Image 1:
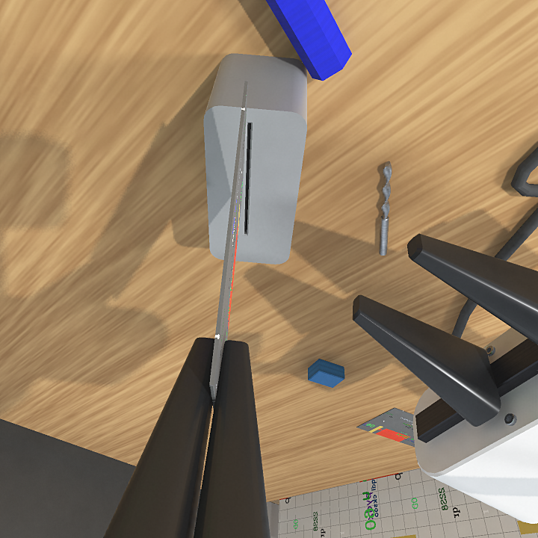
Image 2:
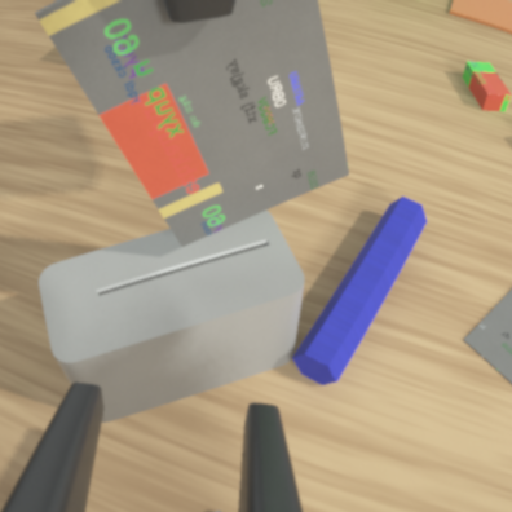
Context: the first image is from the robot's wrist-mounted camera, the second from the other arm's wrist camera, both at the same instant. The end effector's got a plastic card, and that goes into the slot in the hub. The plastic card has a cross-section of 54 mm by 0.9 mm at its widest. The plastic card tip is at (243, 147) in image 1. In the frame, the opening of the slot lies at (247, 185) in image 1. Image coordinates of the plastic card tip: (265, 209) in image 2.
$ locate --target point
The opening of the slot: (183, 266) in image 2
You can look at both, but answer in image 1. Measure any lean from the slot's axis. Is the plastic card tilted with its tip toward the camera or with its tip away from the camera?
It's tilted 15° with its tip toward the camera.
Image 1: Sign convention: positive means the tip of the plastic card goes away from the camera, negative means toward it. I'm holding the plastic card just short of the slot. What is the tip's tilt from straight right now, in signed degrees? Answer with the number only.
-15
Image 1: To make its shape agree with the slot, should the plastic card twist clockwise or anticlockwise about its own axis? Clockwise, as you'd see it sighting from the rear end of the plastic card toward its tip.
Anticlockwise
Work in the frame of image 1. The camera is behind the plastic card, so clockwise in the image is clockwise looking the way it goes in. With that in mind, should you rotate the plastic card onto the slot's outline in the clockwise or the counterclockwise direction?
Rotate it in the counterclockwise direction.
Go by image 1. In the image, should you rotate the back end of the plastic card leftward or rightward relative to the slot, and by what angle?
Leftward, 2°
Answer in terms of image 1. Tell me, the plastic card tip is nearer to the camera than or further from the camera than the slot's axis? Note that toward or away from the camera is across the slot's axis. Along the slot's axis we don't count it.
Nearer
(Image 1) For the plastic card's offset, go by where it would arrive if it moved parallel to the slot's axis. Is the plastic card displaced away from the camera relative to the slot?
No
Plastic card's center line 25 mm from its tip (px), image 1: (236, 208)
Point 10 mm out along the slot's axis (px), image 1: (244, 201)
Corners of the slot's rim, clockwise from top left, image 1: (247, 126), (250, 126), (246, 233), (244, 233)
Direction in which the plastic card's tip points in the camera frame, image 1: [0.06, -0.89, 0.45]
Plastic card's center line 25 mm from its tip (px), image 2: (245, 154)
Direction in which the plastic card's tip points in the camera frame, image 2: [0.26, 0.43, 0.86]
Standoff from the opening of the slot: 15 mm
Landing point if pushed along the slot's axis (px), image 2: (264, 241)
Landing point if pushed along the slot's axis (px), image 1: (247, 124)
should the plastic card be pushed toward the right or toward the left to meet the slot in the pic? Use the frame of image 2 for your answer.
toward the left
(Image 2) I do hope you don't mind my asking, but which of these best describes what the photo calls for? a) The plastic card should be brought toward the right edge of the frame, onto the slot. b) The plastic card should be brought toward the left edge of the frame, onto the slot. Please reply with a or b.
b
